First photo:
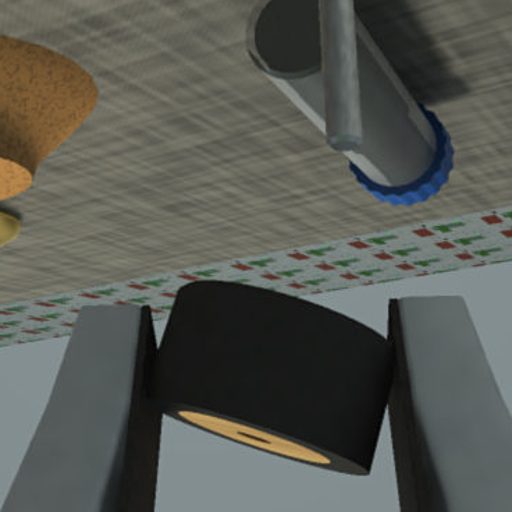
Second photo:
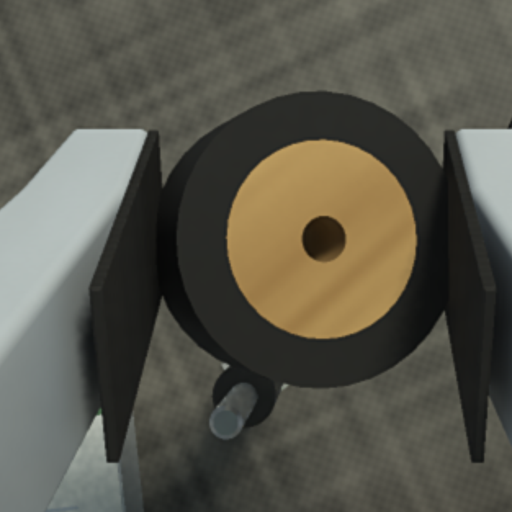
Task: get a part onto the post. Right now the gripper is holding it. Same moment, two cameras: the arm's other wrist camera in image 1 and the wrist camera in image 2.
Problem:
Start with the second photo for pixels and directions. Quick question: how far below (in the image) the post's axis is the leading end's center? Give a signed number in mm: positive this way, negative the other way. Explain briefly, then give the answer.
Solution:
Leading end at (281,243), post at (225,422)
Gap along the axis ≈ 15.3 mm
Pushed straight on, it lands at (286,246)
Its miss has a component of 176.6 px up in the image
Scale that way ≈ 7.93 px/mm
Offset = 176.6 / 7.93 = 22.3 mm
Final answer: -22.3
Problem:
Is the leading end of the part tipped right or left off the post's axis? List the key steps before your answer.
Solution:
Leading end at (281,243)
10 mm back along its center line: (307,240)
If it were straight, that would be at (278,240)
The difference has a component of 29.4 px right
At about 9.48 px/mm, that's 29.4 / 9.48 = 3.1 mm
Its back end leans asin(3.1 / 10) = 18° that way, so its leading end points left
Final answer: left
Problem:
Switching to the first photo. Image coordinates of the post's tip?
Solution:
(344,146)
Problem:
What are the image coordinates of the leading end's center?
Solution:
(287,320)
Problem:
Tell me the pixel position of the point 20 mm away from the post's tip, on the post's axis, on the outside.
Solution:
(355,314)
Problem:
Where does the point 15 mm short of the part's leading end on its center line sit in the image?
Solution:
(255,432)
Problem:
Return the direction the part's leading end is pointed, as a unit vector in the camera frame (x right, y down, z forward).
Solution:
[0.31, -0.89, 0.33]
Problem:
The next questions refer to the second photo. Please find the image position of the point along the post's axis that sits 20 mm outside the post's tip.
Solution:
(209,446)
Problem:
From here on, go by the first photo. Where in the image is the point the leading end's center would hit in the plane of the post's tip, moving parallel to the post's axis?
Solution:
(283,211)
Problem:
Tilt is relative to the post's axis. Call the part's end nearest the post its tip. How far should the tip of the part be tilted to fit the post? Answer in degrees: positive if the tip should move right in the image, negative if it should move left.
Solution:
-18°
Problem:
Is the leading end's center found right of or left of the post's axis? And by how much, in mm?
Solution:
left, 8.1 mm
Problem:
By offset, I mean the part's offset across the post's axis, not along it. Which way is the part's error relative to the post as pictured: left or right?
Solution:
Left
